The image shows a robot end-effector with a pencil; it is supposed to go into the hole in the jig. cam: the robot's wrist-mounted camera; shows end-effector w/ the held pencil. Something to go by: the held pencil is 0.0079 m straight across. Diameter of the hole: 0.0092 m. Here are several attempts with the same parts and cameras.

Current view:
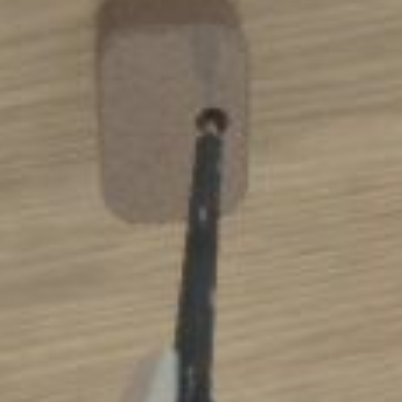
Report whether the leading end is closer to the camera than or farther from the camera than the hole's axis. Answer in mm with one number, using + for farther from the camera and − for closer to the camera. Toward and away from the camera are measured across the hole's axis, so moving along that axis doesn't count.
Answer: -1.4

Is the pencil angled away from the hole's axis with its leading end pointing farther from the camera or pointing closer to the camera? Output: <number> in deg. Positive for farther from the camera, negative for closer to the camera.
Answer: 5

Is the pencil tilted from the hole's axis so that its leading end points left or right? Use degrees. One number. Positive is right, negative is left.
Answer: 6
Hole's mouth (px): [212, 122]
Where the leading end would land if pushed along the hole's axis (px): [210, 118]
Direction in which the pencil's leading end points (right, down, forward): [0.03, -0.39, 0.92]

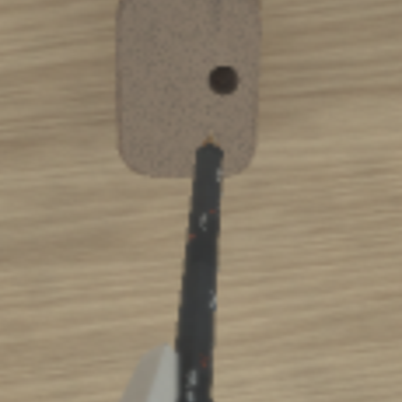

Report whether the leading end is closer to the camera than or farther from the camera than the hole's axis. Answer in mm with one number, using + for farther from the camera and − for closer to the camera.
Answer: 7.5

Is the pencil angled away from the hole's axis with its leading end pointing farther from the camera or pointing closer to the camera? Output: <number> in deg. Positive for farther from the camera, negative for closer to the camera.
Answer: 1

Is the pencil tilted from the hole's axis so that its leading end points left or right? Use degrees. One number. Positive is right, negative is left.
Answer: 1
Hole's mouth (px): [223, 80]
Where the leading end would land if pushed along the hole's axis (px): [212, 104]
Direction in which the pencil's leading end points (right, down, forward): [0.02, -0.37, 0.93]

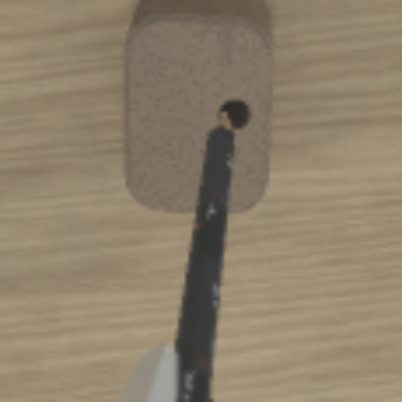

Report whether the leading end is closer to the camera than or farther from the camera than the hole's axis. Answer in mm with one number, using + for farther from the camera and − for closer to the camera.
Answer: -4.2

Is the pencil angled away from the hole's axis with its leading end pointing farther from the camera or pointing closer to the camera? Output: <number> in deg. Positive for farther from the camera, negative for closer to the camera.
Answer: -1

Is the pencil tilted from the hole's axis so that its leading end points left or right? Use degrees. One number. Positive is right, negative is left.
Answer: 2
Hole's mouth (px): [234, 114]
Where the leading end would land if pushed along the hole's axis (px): [225, 100]
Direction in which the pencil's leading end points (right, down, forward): [0.06, -0.41, 0.91]

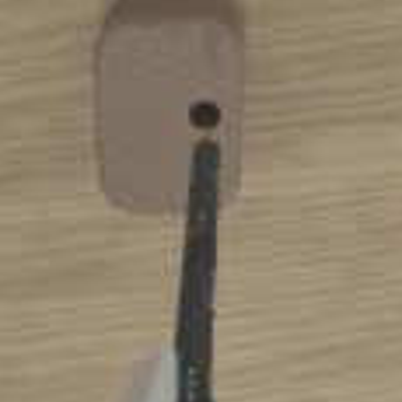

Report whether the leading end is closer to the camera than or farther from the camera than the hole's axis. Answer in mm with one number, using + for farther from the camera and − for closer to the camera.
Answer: -1.0

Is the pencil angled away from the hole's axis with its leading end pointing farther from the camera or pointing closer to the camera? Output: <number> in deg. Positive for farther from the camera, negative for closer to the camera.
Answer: 1

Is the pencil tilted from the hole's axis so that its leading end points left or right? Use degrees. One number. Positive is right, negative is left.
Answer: 0
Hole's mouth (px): [204, 115]
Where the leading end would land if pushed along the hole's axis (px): [209, 112]
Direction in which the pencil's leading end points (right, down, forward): [0.02, -0.38, 0.93]

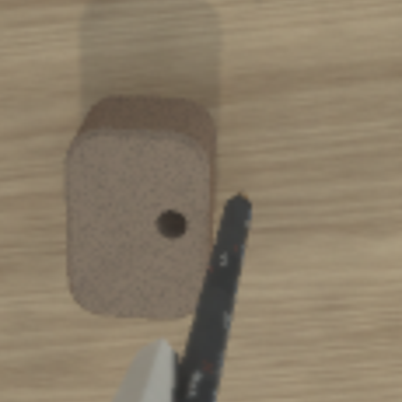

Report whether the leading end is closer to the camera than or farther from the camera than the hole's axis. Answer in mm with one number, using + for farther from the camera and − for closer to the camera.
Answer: -17.7

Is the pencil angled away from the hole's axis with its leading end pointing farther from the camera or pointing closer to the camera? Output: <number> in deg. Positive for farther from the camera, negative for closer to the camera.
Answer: 6

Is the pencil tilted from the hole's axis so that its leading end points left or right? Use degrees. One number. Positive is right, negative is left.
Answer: 3
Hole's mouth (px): [171, 224]
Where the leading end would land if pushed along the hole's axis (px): [244, 180]
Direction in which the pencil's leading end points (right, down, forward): [0.09, -0.24, 0.97]

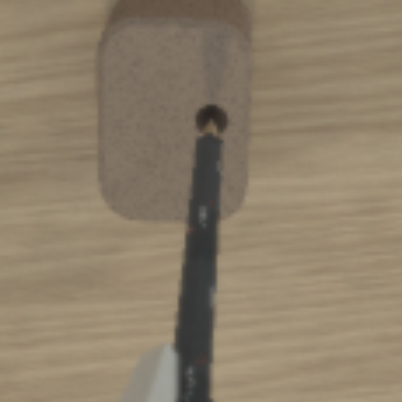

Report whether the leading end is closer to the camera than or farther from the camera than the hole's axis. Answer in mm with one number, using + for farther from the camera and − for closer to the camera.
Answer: 0.0

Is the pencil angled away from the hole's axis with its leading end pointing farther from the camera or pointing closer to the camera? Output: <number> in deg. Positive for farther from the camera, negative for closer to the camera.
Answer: 0

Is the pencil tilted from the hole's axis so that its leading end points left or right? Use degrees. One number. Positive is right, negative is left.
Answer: 0
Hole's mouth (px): [211, 120]
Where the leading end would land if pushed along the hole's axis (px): [211, 120]
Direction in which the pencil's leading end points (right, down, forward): [0.03, -0.39, 0.92]

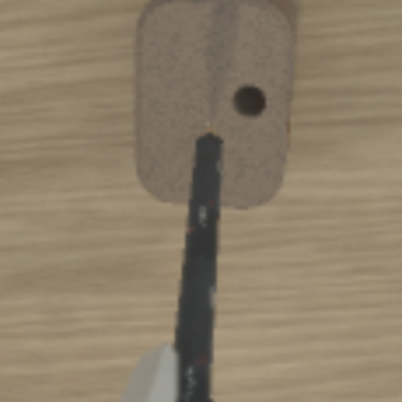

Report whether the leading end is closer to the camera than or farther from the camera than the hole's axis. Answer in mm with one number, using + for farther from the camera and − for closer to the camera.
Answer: 8.4

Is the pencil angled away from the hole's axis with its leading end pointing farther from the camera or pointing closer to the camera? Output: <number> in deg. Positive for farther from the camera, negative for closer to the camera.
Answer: -2

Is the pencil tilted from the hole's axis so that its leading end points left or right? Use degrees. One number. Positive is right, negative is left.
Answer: -5
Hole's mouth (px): [249, 101]
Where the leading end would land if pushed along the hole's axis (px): [211, 121]
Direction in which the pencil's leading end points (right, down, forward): [0.03, -0.39, 0.92]

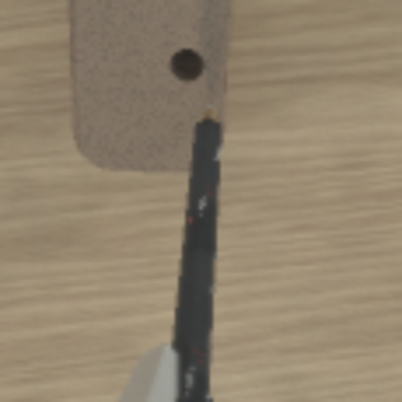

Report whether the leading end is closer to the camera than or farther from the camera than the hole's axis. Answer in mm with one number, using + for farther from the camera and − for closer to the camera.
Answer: 10.3

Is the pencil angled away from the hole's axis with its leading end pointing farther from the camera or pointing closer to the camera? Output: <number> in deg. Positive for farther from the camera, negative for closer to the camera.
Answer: -2

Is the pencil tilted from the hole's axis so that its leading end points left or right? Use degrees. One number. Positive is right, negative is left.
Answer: 0
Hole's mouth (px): [186, 65]
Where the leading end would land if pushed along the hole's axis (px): [210, 104]
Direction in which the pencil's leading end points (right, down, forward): [0.03, -0.43, 0.90]
